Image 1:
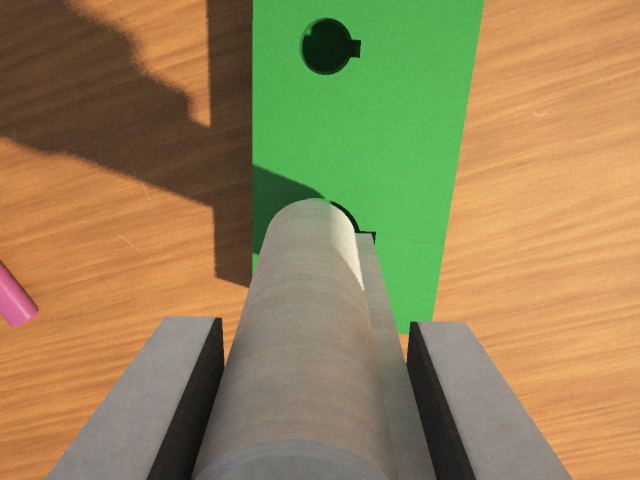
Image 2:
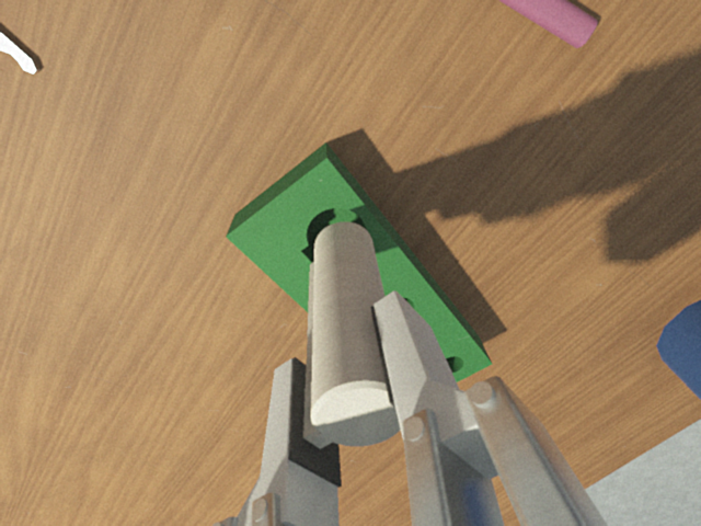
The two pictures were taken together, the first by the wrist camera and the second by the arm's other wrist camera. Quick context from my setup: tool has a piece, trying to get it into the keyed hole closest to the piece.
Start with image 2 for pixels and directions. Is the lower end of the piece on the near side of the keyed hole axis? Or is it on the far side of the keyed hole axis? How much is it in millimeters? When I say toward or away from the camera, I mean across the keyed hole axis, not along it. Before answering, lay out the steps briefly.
Image 2: leading end at (343, 246), keyed hole at (336, 235)
Image 1: leading end at (310, 241), keyed hole at (315, 242)
Let g be the gap along the axis, d the offset away from image 2's camera, and s the offset to the right in image 2
s ≈ 2.8 mm
In image 2 it looks 5.0 mm out along the axis: 0.48 g + 0.88 d - 0.01 s = 5.0
In image 1 it looks 0.0 mm out along the axis: 0.38 g - 0.77 d - 0.52 s = 0.0
Solving: g = 7.3 mm, d = 1.7 mm
Answer: 1.7 mm to the far side
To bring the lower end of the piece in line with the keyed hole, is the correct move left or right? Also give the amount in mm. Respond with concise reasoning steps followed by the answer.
Leading end at (343, 246), keyed hole at (336, 235)
Gap along the axis ≈ 7.4 mm
Pushed straight in, it lands at (343, 238)
Its miss has a component of 6.1 px right
Scale that way ≈ 2.17 px/mm
Offset = 6.1 / 2.17 = 2.8 mm
Answer: 2.8 mm left
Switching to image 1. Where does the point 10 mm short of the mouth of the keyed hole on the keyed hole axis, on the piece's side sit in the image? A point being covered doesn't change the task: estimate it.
(314, 255)
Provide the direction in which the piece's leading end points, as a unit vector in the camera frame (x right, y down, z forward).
[0.01, -0.37, 0.93]
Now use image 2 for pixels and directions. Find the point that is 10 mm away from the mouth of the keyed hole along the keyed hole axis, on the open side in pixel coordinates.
(337, 246)
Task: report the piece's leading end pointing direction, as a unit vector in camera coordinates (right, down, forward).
[-0.07, -0.53, 0.84]
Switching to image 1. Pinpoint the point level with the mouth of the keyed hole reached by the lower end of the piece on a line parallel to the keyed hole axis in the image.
(311, 232)
